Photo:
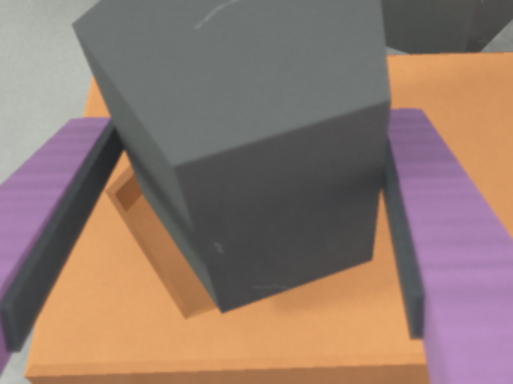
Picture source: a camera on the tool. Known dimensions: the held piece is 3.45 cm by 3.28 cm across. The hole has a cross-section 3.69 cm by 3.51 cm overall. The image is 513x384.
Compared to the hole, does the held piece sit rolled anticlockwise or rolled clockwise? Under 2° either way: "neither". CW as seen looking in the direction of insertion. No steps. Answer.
neither
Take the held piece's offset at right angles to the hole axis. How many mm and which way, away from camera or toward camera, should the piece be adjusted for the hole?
4.0 mm away from the camera.
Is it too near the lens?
Yes
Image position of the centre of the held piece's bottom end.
[267, 192]
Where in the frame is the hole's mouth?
[239, 187]
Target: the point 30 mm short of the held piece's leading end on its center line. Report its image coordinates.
[250, 69]
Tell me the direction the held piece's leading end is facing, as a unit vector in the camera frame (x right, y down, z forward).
[0.01, 0.65, 0.76]
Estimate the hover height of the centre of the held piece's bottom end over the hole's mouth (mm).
4.1 mm
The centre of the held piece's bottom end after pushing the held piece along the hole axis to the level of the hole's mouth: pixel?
[269, 205]
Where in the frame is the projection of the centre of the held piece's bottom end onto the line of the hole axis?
[236, 174]
